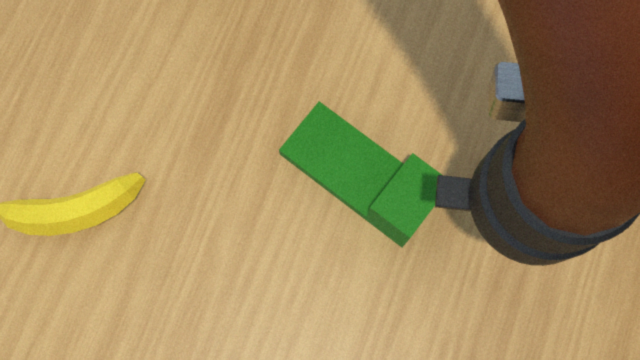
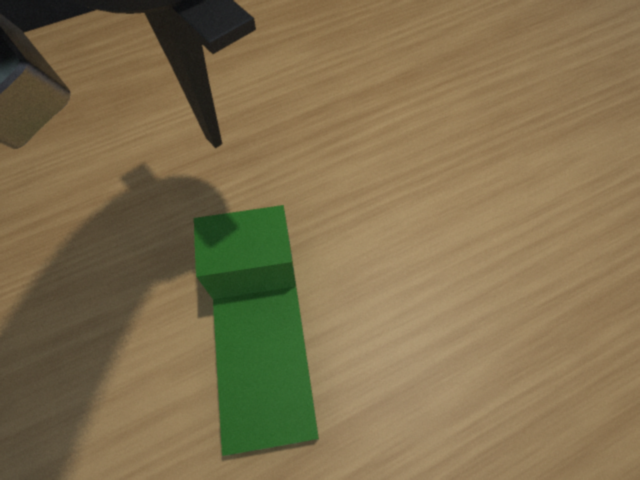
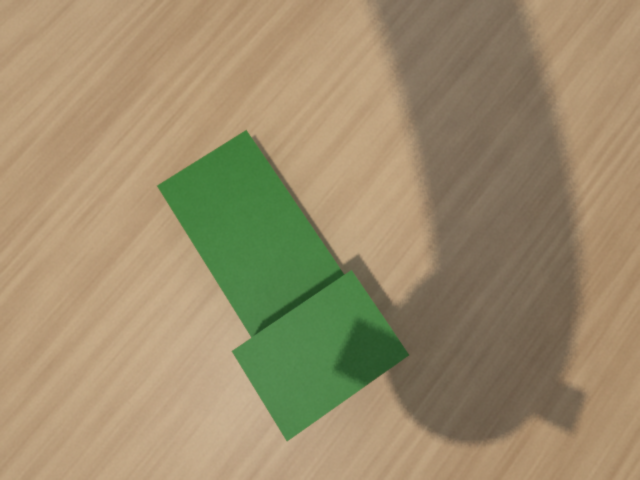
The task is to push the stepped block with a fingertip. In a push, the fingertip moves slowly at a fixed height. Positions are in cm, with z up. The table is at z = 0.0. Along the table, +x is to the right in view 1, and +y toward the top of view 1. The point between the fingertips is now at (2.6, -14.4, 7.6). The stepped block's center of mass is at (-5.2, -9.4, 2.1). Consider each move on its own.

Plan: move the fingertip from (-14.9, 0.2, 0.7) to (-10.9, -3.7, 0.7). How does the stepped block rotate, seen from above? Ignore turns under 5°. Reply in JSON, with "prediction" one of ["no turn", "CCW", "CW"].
{"prediction": "no turn"}

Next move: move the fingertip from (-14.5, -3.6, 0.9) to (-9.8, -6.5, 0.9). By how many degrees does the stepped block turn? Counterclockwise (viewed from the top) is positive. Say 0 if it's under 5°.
0

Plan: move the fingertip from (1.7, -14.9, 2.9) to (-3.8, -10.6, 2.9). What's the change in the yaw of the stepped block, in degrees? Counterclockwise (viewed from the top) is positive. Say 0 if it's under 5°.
0

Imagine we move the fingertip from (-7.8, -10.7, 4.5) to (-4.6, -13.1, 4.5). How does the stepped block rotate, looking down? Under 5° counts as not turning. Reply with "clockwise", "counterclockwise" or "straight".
counterclockwise

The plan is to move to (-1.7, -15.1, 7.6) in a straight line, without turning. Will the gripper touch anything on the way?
No

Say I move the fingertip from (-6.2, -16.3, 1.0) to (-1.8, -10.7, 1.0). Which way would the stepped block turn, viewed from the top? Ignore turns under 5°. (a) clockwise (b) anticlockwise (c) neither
b

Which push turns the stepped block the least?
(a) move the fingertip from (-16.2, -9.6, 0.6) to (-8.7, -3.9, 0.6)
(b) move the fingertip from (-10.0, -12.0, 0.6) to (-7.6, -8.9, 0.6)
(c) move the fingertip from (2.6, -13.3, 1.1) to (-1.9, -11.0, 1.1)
(c)

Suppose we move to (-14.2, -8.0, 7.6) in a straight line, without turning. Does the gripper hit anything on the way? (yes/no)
no

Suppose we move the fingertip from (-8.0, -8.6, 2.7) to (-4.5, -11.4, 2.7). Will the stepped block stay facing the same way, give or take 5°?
No

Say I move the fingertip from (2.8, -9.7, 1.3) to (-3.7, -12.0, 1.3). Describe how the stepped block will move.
It slides, and turns clockwise by about 25° (seen from above).

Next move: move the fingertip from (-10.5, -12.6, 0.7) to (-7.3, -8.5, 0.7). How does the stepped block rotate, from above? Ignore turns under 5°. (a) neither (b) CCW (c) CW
c

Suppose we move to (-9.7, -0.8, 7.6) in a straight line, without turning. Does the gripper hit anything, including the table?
No.

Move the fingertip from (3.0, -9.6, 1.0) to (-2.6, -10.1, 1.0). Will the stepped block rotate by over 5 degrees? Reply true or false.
true

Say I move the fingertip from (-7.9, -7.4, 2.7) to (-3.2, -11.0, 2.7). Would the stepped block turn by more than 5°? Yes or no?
No
